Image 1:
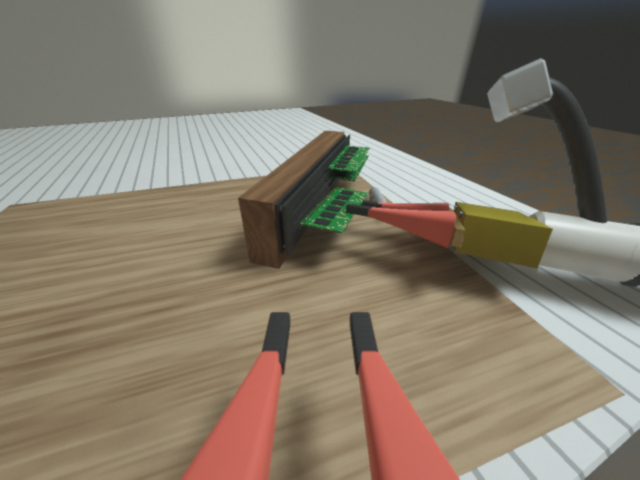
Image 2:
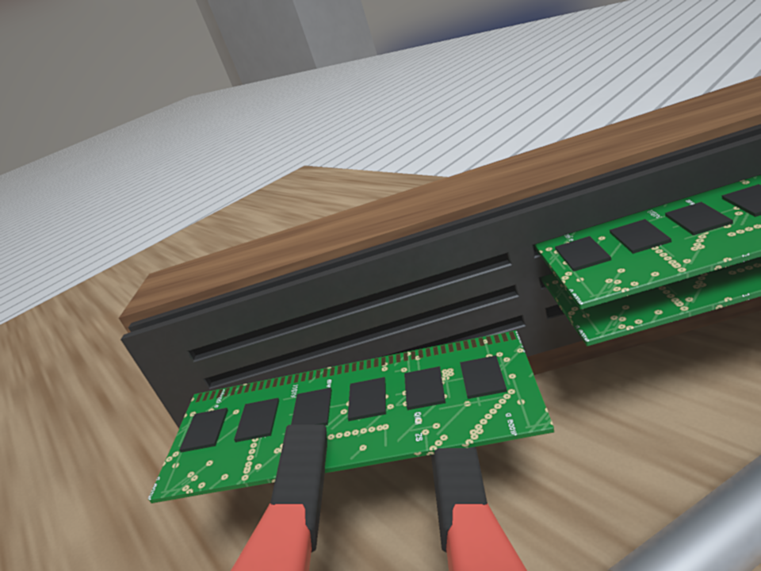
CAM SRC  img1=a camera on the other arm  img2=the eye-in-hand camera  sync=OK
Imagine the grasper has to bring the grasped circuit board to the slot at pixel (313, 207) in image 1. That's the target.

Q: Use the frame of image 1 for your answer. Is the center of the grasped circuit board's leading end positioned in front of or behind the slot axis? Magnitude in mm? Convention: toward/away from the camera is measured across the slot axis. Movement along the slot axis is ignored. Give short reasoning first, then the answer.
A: Image 1: leading end at x=319, y=203, slot at x=313, y=207
Image 2: leading end at x=350, y=365, slot at x=368, y=366
Let g be the gap along the axis, d the offset away from image 1's camera, and s the offset downward in image 1
s ≈ -5.2 mm
In image 1 it looks 5.6 mm out along the axis: 0.96 g + 0.29 d = 5.6
In image 2 it looks -4.9 mm across the axis (right is positive): 0.97 d - 0.24 s = -4.9
Solving: g = 7.7 mm, d = -6.3 mm
Answer: In front, 6.3 mm
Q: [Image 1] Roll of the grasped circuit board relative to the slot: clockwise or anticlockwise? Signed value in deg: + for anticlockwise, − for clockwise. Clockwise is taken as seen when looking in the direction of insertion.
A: -4
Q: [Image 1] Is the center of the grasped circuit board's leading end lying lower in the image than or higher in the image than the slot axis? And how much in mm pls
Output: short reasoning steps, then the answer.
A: Leading end at x=319, y=203, slot at x=313, y=207
Gap along the axis ≈ 7.8 mm
Pushed straight in, it lands at x=311, y=202
Its miss has a component of 5.5 px toward the top of the picture
Scale that way ≈ 1.07 px/mm
Offset = 5.5 / 1.07 = 5.1 mm
Answer: Higher, 5.1 mm
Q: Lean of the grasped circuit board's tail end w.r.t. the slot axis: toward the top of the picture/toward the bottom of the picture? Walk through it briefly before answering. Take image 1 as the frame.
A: Leading end at x=319, y=203
20 mm back along its center line: x=340, y=207
If it were straight, that would be at x=340, y=206
The difference has a component of 0.7 px toward the bottom of the picture
At about 1.11 px/mm, that's 0.7 / 1.11 = 0.6 mm
Its tail end leans asin(0.6 / 20) = 2° that way, so its leading end points toward the top of the picture
Answer: Down
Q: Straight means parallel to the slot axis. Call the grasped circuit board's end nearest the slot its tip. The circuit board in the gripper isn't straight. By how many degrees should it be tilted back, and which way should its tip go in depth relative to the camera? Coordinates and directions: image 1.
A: 3°, tip toward the camera
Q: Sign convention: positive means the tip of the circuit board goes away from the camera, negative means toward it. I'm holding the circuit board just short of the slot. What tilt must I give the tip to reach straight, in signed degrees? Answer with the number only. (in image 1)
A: -3
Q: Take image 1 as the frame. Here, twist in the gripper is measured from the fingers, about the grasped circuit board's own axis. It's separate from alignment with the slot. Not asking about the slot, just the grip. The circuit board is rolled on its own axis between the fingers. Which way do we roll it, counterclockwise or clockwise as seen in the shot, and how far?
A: Clockwise, 14°
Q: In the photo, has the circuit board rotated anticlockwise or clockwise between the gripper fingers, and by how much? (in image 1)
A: It has rotated 14° anticlockwise between the fingers.
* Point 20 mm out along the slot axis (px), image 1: x=333, y=210
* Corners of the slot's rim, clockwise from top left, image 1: x=326, y=187, x=326, y=190, x=295, y=233, x=295, y=230
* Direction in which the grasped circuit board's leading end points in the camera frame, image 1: [-0.93, -0.21, 0.30]
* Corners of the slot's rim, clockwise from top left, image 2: x=221, y=404, x=520, y=316, x=522, y=325, x=226, y=413
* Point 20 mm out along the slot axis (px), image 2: x=372, y=413
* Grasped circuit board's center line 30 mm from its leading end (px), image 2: x=344, y=448
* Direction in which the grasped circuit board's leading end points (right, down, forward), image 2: [0.00, -0.48, 0.88]
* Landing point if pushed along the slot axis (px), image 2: x=350, y=348
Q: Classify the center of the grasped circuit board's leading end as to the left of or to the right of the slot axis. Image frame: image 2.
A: Left
